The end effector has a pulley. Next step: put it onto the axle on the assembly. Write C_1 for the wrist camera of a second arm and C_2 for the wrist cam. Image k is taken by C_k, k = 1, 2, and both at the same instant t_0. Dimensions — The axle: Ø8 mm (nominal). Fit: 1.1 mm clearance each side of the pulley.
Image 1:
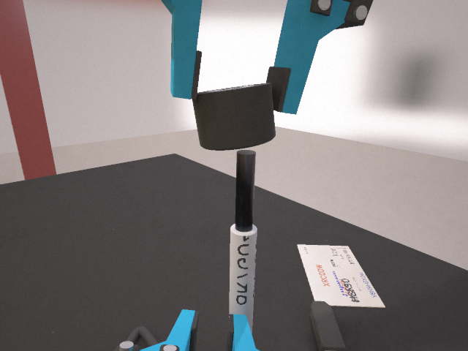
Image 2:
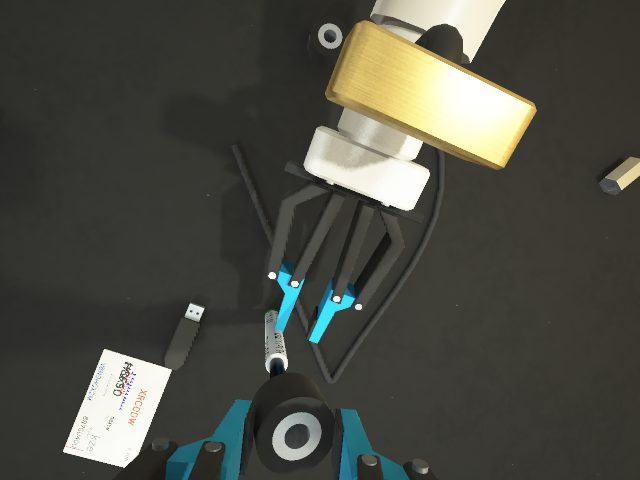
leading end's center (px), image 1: (237, 140)
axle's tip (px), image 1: (246, 152)
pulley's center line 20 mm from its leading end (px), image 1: (231, 91)
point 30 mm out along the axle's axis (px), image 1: (248, 75)
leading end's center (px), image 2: (286, 406)
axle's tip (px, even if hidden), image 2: (279, 395)
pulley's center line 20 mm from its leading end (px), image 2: (296, 434)
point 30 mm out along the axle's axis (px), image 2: (283, 434)
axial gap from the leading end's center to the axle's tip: 4.3 mm
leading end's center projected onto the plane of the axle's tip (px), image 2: (285, 401)
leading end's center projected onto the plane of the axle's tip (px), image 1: (237, 150)
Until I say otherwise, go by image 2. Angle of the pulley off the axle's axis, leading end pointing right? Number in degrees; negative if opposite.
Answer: -8
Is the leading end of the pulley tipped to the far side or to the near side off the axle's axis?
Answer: near side
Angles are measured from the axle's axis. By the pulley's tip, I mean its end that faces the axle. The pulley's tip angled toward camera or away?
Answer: toward
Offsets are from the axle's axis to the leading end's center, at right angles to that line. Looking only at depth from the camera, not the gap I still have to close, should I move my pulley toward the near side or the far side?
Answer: Toward the near side.
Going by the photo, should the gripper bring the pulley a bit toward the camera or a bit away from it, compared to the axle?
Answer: A bit toward the camera, 3.3 mm.
